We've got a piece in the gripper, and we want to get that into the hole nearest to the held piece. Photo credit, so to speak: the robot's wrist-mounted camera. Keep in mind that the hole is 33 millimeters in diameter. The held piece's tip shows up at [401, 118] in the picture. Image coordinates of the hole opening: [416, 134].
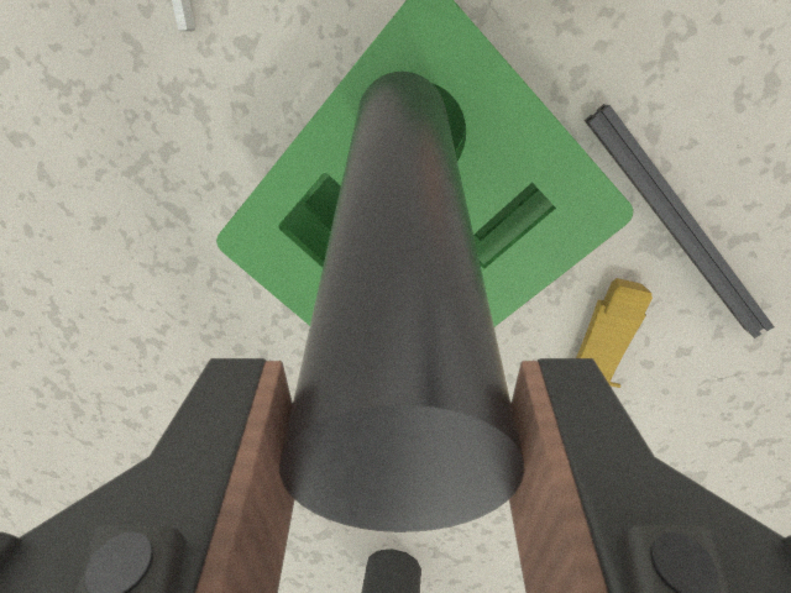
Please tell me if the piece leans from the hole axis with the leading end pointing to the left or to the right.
left

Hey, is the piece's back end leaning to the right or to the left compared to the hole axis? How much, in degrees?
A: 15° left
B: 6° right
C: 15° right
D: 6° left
B

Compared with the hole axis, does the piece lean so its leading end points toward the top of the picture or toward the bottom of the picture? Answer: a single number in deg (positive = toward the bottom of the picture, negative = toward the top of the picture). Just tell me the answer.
-14

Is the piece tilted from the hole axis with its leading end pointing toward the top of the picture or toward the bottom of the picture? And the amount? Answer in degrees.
up, 14°

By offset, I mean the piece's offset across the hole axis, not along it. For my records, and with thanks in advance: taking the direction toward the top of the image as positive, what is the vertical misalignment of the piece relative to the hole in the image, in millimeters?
+5.3 mm
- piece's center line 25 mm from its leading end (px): [401, 149]
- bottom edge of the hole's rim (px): [416, 183]
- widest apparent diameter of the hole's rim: 103 px
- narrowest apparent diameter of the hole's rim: 97 px
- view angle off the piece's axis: 19°
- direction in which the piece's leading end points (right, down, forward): [0.00, -0.64, 0.77]
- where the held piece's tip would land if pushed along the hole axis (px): [403, 117]
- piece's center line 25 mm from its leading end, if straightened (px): [391, 126]
